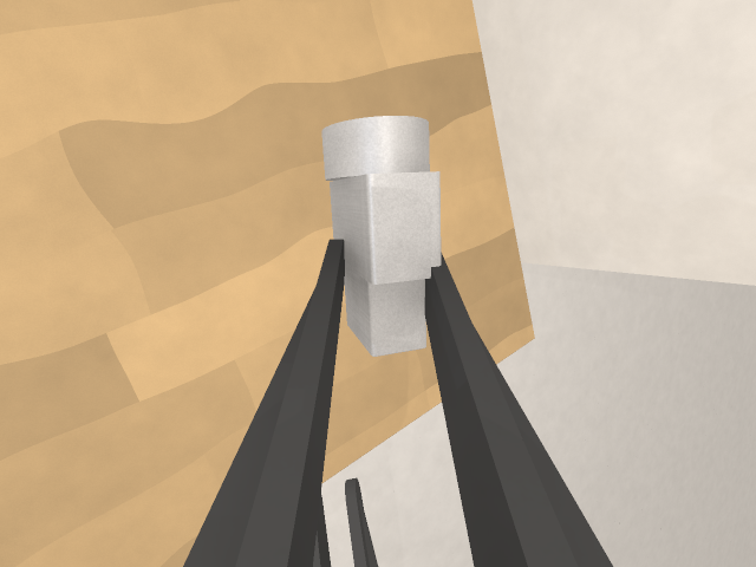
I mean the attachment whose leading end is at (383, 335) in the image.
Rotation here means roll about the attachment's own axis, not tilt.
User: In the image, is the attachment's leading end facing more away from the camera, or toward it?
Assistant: Away
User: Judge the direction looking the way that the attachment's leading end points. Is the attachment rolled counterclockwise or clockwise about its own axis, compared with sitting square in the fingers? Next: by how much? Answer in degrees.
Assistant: Counterclockwise, 16.3°
